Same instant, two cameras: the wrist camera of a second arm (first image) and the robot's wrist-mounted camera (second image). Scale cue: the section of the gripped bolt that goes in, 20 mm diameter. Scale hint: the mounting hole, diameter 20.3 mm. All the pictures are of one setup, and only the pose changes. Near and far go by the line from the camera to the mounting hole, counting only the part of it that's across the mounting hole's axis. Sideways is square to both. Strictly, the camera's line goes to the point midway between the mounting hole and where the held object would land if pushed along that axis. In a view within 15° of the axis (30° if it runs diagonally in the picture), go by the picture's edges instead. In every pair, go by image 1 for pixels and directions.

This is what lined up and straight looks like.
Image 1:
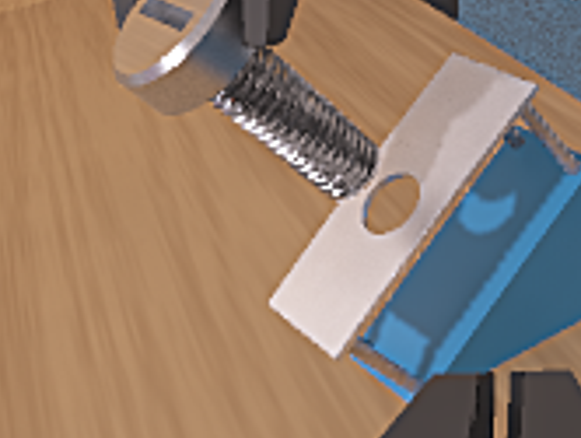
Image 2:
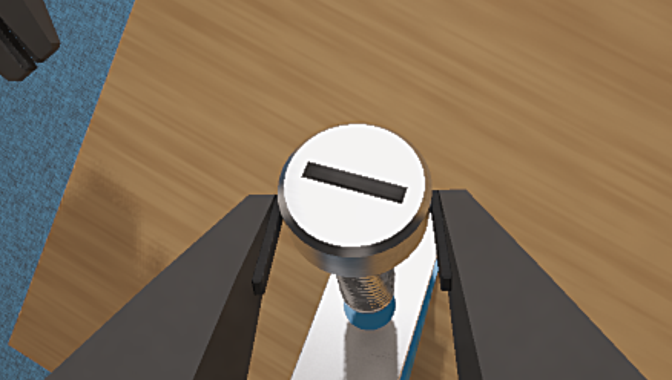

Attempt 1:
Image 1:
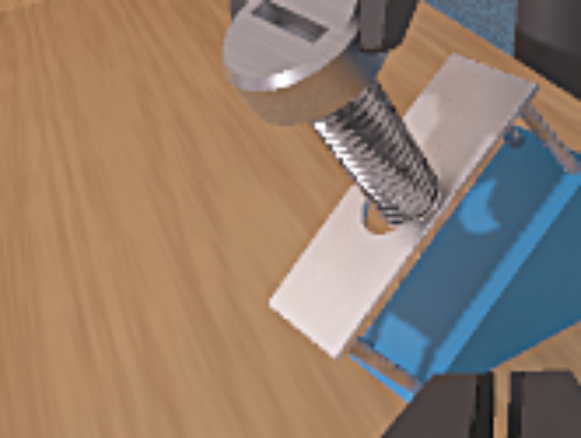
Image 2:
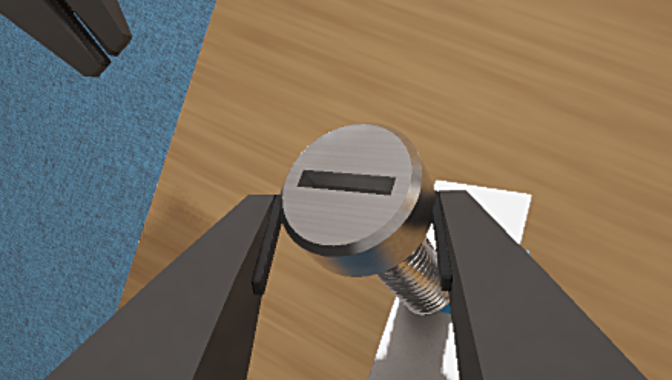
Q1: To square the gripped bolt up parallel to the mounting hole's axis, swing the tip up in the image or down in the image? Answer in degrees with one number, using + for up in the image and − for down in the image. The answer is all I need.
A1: 9
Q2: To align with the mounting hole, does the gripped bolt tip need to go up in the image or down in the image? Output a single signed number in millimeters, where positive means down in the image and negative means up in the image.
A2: 4.6
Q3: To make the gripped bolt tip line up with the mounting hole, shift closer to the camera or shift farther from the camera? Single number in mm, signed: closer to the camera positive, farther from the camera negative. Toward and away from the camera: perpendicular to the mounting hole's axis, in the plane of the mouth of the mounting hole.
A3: -7.4
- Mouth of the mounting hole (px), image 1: (390, 203)

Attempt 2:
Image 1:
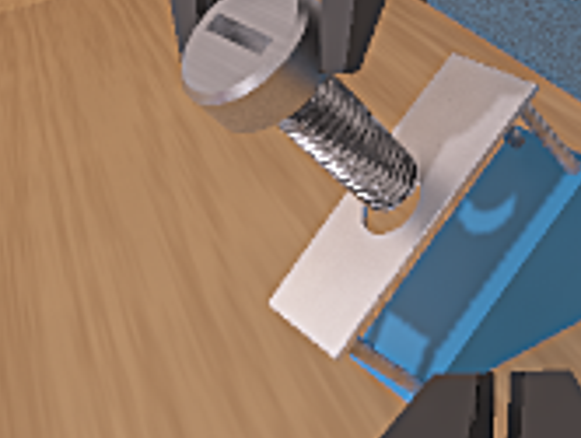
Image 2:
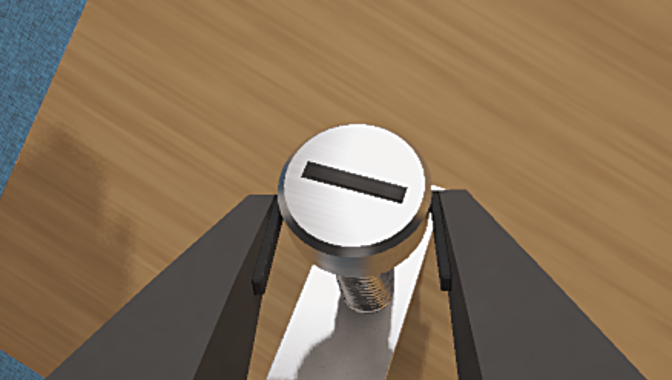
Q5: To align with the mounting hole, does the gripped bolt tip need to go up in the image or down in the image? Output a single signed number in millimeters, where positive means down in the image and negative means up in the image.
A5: 4.4
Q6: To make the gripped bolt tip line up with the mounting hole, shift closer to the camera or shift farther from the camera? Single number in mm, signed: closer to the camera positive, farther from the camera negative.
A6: 3.8
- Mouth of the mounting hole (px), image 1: (390, 203)

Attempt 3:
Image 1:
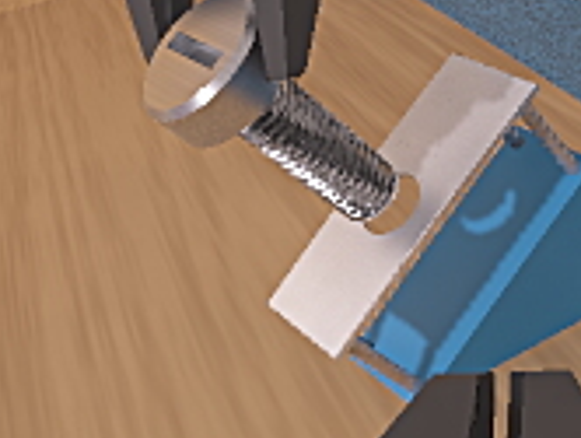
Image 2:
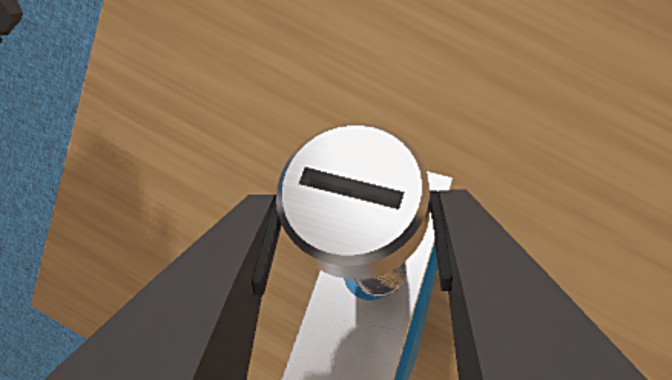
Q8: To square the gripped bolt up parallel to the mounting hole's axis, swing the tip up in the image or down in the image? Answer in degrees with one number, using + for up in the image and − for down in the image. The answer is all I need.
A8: -1
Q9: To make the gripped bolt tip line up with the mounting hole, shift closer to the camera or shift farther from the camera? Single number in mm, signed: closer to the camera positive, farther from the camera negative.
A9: 3.6
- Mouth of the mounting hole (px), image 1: (390, 203)
